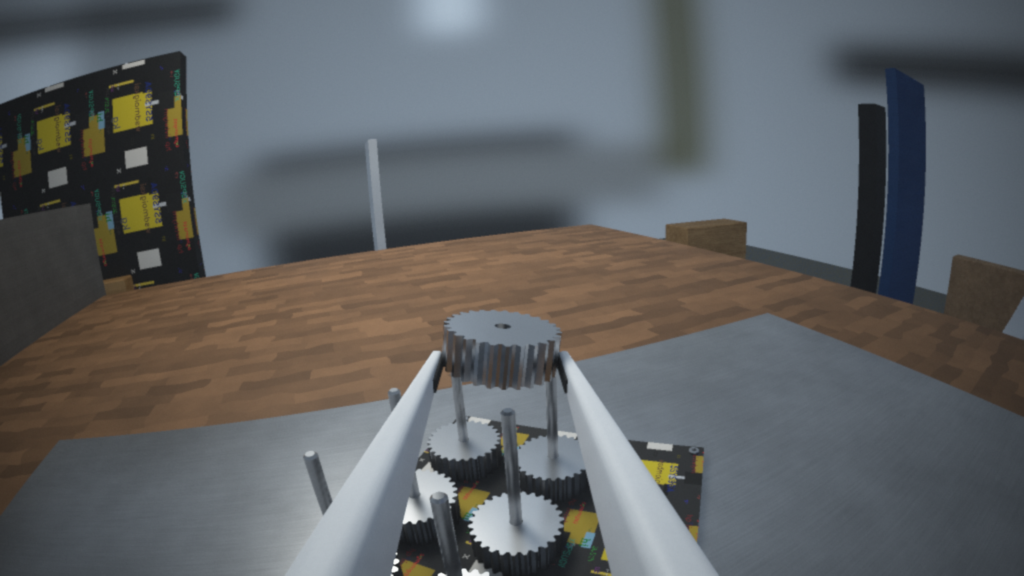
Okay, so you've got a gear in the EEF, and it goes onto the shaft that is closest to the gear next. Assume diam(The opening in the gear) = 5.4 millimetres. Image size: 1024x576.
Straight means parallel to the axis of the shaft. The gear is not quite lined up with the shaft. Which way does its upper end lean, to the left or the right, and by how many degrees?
To the right, 8.5°
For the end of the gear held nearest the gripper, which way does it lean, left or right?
right
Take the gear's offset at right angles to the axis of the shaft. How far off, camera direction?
1.3 mm too far from the camera.
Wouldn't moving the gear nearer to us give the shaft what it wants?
Yes
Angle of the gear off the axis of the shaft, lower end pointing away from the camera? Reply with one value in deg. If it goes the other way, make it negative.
-2.4
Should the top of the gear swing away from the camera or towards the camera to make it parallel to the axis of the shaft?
towards
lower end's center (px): (499, 365)
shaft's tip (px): (507, 410)
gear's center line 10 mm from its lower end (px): (502, 336)
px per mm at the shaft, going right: 2.9
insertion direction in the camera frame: [0.05, 0.96, 0.27]
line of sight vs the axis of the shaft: 59.7°
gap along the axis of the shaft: 16.5 mm
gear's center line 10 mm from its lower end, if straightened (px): (497, 337)
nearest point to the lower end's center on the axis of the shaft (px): (504, 366)
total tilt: 8.8°
